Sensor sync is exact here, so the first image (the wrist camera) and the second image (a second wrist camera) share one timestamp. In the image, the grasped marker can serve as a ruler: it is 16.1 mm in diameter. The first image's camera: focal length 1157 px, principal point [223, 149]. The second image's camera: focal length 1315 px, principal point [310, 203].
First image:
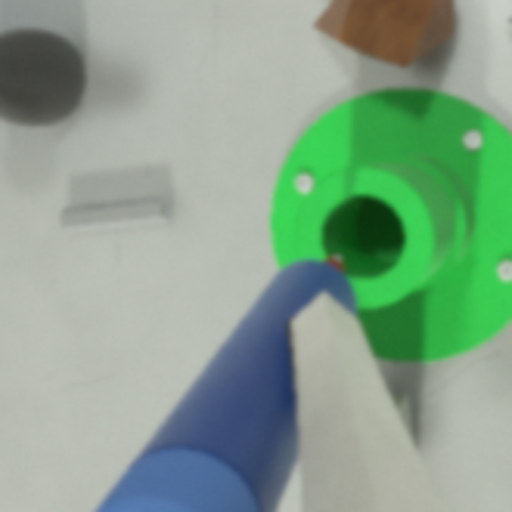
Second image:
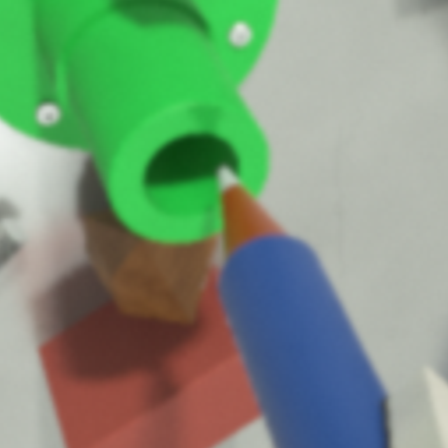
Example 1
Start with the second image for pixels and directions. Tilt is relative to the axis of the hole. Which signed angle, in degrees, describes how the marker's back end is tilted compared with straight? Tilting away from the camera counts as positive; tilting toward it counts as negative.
-8.2°
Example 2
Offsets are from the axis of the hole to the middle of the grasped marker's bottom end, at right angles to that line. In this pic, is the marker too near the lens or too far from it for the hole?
Too near
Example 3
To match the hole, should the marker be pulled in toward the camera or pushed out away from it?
Pushed out
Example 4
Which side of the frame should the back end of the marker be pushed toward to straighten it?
Right
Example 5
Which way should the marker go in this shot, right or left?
It should go left.
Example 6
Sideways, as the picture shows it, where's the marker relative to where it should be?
Too far right
